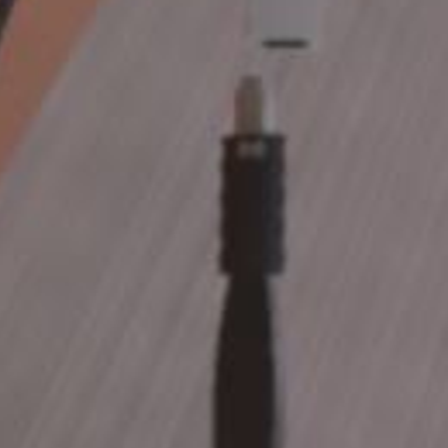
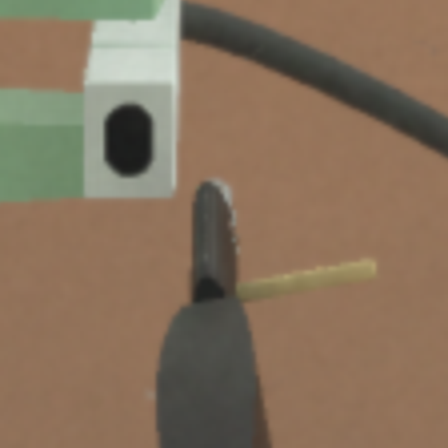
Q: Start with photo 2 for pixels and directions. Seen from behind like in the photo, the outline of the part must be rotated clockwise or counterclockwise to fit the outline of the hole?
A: clockwise

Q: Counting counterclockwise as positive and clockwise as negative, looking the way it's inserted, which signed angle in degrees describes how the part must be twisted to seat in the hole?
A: -10°

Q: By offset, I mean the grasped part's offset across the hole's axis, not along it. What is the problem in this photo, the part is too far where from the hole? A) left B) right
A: B

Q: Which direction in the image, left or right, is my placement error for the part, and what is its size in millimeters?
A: Right, 5.8 mm

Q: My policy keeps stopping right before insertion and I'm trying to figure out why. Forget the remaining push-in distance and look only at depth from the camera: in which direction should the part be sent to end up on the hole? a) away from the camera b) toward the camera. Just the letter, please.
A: b
